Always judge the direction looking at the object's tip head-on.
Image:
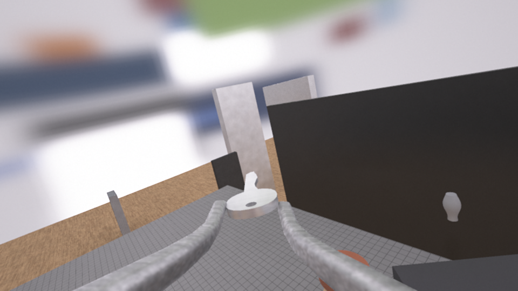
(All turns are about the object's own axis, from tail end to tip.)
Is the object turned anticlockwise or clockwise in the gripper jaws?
clockwise
